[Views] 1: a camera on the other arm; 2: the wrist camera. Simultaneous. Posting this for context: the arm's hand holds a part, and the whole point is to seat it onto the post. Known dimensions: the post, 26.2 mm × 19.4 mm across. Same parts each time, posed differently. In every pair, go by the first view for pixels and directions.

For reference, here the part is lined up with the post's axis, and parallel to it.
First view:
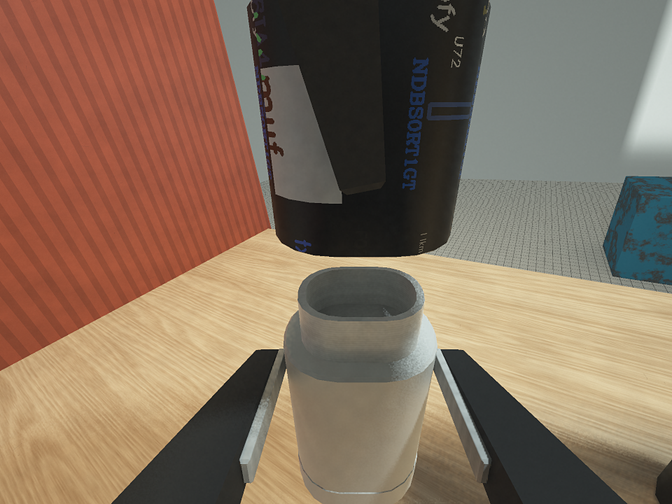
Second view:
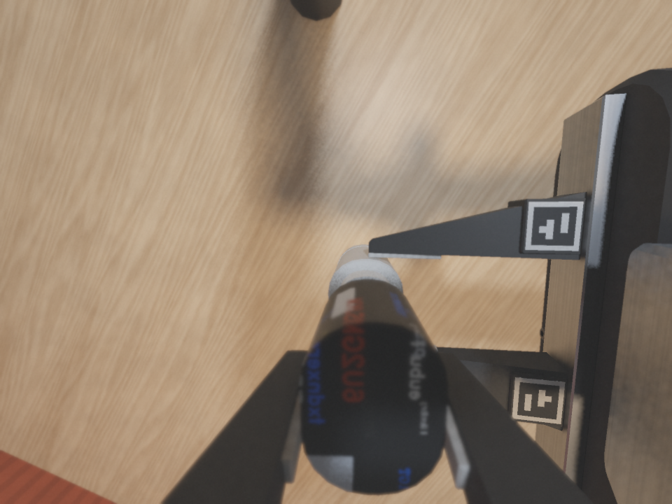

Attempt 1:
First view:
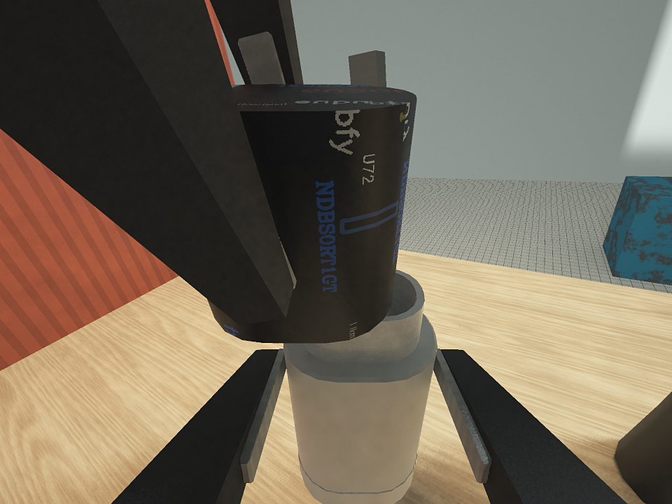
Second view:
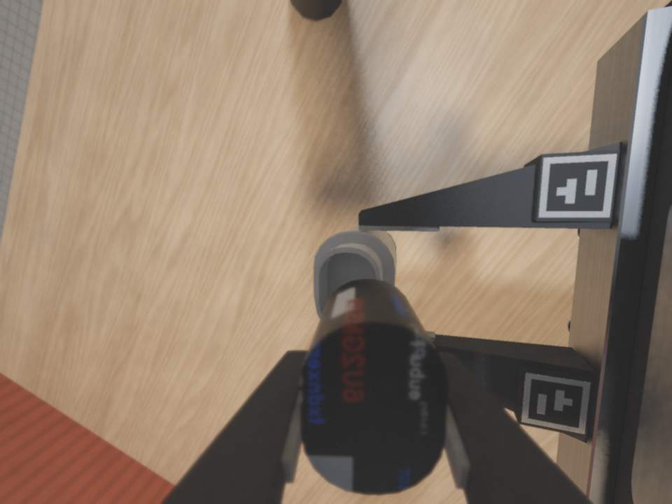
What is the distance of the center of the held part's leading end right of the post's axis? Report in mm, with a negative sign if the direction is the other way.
-10.7

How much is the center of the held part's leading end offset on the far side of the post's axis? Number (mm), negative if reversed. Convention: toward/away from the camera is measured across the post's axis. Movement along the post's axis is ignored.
-6.0
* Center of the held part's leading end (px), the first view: (305, 288)
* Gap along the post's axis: 5.1 mm

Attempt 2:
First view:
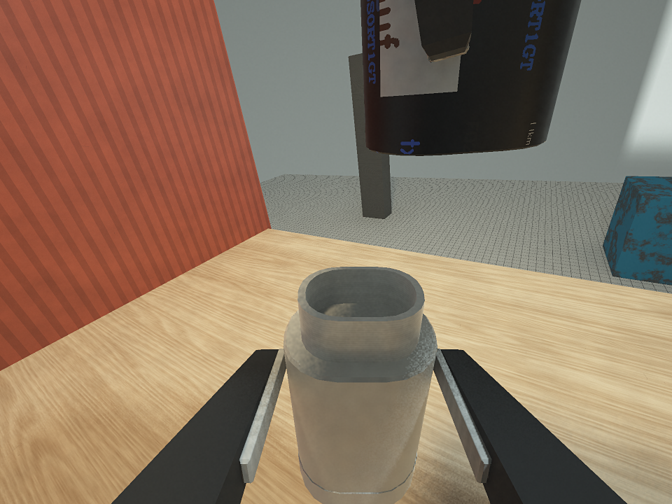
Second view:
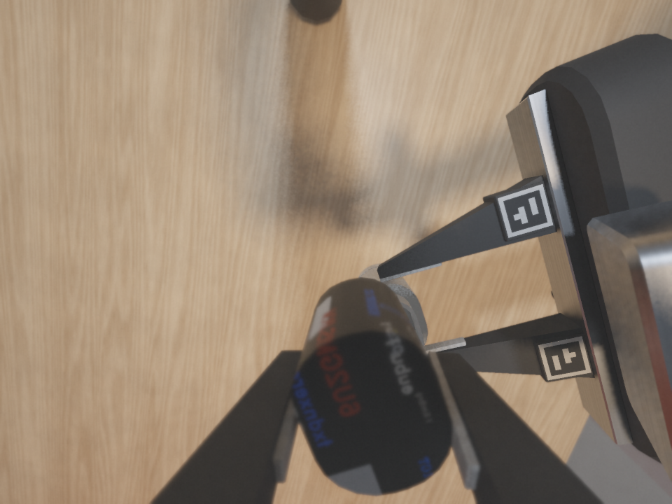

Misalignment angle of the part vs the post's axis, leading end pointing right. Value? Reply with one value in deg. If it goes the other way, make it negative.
3

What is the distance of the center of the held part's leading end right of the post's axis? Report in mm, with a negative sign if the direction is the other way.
14.6

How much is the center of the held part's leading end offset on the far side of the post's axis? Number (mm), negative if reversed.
10.8
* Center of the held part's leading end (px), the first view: (448, 141)
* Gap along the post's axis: 28.5 mm

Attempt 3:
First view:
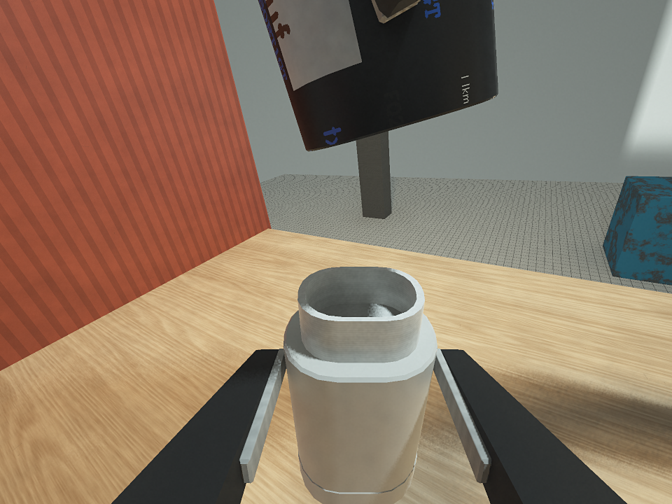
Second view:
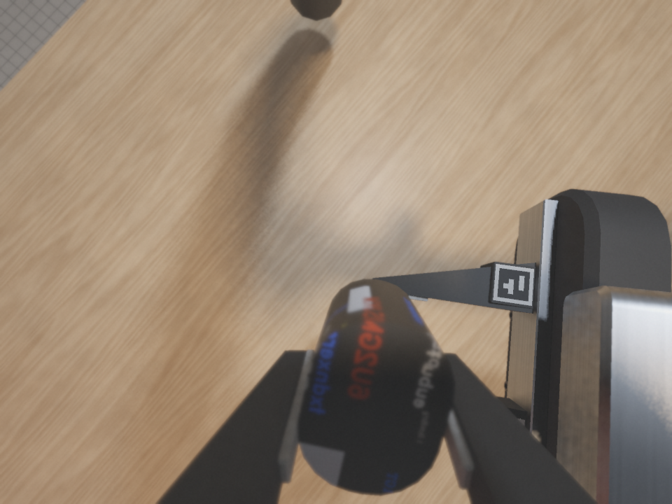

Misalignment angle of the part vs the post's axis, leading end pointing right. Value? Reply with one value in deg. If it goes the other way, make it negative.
16

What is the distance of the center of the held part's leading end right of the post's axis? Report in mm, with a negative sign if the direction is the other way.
5.0

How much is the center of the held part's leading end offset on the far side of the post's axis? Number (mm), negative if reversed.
3.9
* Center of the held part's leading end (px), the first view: (394, 124)
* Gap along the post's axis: 31.7 mm
